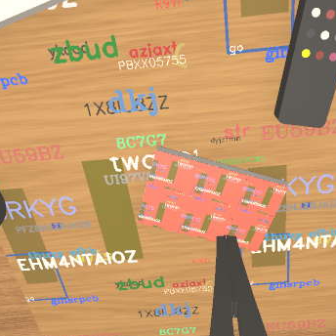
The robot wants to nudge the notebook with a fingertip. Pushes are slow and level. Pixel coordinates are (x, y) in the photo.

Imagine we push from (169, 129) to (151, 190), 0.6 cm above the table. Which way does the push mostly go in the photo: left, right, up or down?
down

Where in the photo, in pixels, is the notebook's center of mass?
(210, 201)

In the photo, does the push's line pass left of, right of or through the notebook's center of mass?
Left of it

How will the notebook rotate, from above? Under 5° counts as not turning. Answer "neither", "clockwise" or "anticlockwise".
anticlockwise
